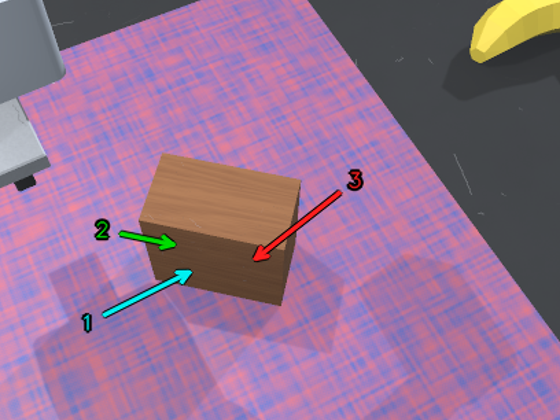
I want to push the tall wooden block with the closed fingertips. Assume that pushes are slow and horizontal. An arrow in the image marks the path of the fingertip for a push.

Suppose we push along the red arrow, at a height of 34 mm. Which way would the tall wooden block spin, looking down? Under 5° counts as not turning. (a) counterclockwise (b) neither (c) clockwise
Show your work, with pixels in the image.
The push goes from (339, 192) to (255, 258).
In the image, it goes mostly left.
The center of mass is at (224, 232). Projected to the push's height, it's at (223, 228).
The push's line passes below the center of mass.
Pushing left, below the center of mass, turns it clockwise.
Answer: c
